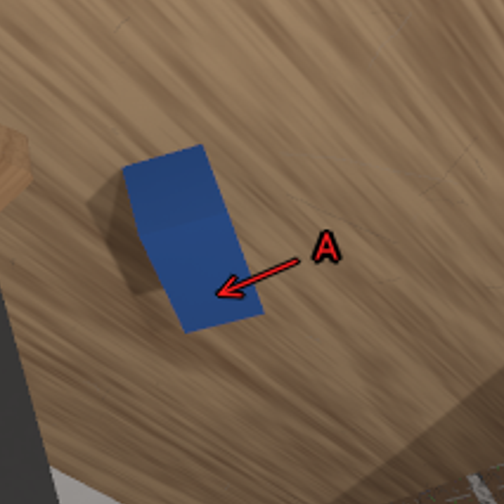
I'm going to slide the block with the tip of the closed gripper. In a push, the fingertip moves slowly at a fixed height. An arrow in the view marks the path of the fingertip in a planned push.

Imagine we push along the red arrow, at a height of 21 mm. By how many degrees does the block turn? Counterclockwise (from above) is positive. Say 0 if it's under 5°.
-33
